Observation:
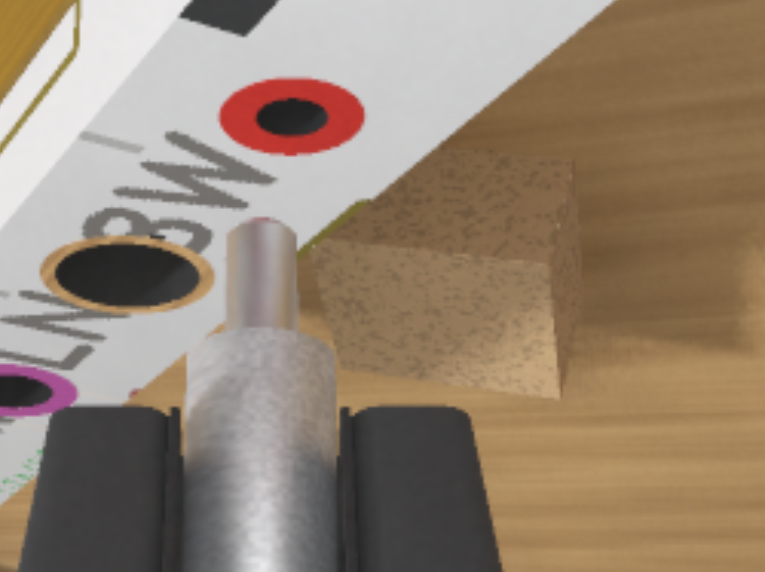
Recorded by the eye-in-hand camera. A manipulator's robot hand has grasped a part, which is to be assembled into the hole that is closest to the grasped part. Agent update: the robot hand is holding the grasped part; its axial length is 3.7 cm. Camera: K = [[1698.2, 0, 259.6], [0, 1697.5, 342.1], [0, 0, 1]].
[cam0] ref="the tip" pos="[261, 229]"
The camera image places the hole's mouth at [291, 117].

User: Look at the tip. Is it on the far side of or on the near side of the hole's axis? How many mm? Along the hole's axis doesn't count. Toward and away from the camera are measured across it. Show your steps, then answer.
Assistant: Tip at [261, 229], hole at [291, 117]
Gap along the axis ≈ 12.4 mm
Pushed straight in, it lands at [261, 92]
Its miss has a component of 25.6 px to the near side
Scale that way ≈ 6.61 px/mm
Offset = 25.6 / 6.61 = 3.9 mm
Final answer: near side, 3.9 mm
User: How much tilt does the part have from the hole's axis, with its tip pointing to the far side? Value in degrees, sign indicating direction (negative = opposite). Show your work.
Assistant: Tip at [261, 229]
20 mm back along its center line: [260, 472]
If it were straight, that would be at [261, 473]
The difference has a component of 0.8 px to the near side
At about 4.69 px/mm, that's 0.8 / 4.69 = 0.2 mm
Its back end leans asin(0.2 / 20) = 1° that way, so its tip points to the far side
Final answer: +1
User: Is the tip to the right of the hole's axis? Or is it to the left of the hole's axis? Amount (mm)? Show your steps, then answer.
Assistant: Tip at [261, 229], hole at [291, 117]
Gap along the axis ≈ 12.4 mm
Pushed straight in, it lands at [261, 92]
Its miss has a component of 30.0 px left
Scale that way ≈ 12.31 px/mm
Offset = 30.0 / 12.31 = 2.4 mm
Final answer: left, 2.4 mm
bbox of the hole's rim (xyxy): [255, 98, 328, 136]
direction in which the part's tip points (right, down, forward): [0.00, -0.91, 0.42]
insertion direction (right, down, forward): [0.00, -0.91, 0.41]
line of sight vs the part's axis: 62°
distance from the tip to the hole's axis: 4.6 mm
